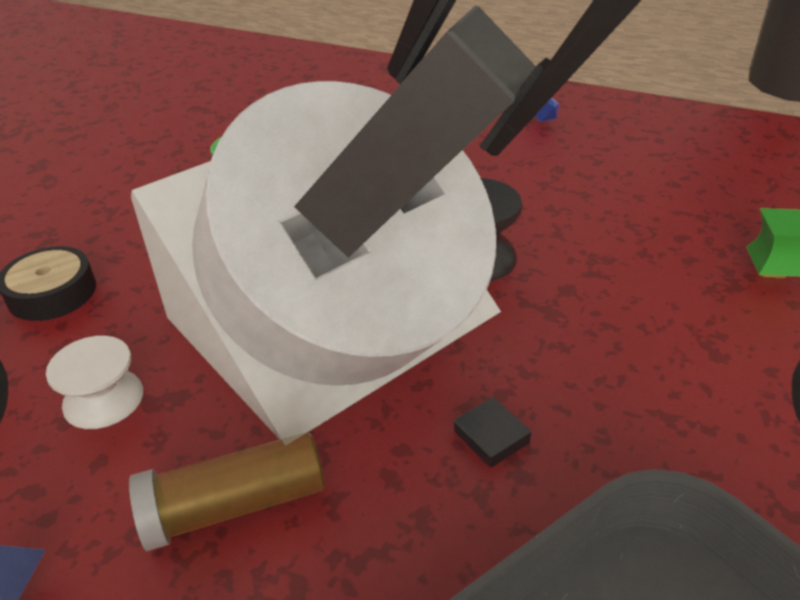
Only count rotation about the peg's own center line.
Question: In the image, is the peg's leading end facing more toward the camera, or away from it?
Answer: away
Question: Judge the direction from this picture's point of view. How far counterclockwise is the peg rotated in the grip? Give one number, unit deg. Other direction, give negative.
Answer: 6
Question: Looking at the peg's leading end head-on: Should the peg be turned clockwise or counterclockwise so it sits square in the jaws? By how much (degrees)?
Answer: 6° counterclockwise
